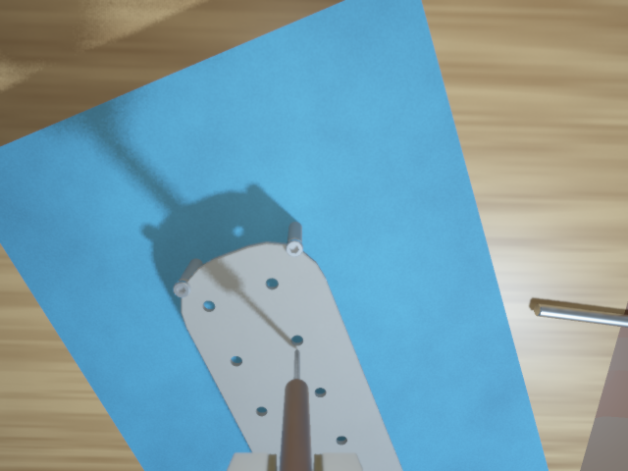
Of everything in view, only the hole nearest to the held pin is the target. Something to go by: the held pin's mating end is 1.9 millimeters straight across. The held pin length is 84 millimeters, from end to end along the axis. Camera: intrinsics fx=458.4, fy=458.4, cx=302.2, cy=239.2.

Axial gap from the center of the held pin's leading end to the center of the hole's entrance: 0.2 mm
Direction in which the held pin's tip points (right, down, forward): [-0.01, -0.13, 0.99]
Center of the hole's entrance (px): (297, 340)
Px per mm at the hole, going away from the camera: 2.5
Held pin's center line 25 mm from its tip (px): (296, 380)
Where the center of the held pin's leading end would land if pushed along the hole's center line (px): (297, 349)
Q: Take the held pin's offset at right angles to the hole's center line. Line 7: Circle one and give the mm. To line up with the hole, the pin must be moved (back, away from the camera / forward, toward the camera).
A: Forward, toward the camera, 3.4 mm
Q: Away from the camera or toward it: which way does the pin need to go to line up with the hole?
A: toward
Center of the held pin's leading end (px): (297, 349)
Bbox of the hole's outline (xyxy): [291, 335, 303, 346]
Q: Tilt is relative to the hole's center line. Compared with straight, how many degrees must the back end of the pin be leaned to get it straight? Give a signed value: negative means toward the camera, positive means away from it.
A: +12°
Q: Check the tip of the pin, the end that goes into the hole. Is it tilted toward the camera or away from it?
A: Away from it
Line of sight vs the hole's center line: 31 degrees
